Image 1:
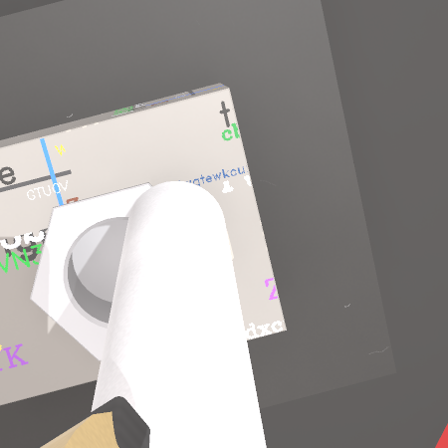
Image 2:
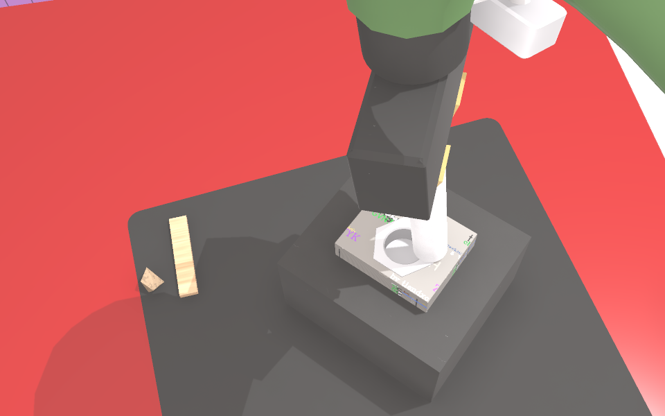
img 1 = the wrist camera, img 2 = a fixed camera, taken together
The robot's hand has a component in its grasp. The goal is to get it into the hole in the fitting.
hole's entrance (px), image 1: [123, 274]
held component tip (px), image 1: [176, 227]
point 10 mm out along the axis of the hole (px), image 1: [122, 287]
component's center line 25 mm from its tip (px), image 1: [176, 263]
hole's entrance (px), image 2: [404, 245]
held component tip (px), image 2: [430, 247]
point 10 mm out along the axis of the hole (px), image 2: [405, 239]
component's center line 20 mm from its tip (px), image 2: [429, 235]
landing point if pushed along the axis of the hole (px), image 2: [430, 248]
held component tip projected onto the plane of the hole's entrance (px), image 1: [176, 225]

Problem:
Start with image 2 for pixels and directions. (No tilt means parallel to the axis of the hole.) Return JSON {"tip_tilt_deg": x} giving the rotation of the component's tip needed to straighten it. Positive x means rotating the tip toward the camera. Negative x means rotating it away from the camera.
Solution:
{"tip_tilt_deg": 2}

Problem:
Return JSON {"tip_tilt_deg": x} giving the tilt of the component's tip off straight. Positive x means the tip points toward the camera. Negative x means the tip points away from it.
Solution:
{"tip_tilt_deg": -2}

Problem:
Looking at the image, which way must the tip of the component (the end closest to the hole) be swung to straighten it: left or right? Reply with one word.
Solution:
left

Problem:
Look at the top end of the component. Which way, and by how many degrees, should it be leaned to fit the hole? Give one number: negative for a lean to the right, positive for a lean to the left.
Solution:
-6°

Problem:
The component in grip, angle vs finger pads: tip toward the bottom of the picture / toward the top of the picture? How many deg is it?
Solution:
0°

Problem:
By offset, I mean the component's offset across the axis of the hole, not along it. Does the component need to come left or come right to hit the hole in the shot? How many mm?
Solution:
Left, 20.4 mm

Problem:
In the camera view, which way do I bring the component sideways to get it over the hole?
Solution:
To the left
